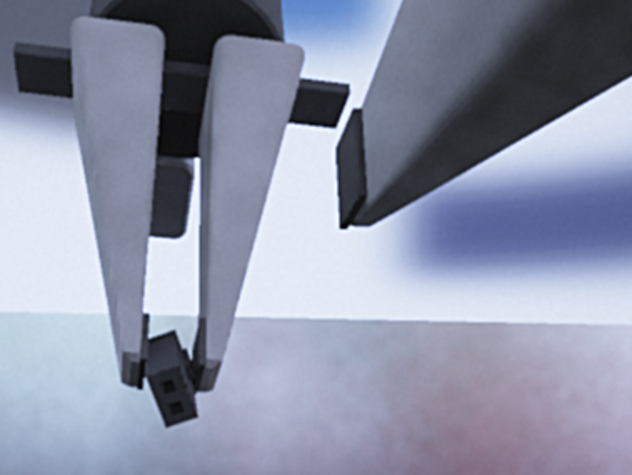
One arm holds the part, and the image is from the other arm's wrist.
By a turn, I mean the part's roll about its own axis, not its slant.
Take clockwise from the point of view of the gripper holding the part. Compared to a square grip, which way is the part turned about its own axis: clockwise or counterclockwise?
clockwise
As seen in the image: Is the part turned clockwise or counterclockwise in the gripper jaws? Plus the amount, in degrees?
counterclockwise, 25°
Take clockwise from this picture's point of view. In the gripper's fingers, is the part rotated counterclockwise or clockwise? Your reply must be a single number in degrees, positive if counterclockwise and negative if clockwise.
25
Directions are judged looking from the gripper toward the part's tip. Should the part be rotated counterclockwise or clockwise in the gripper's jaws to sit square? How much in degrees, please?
counterclockwise, 25°
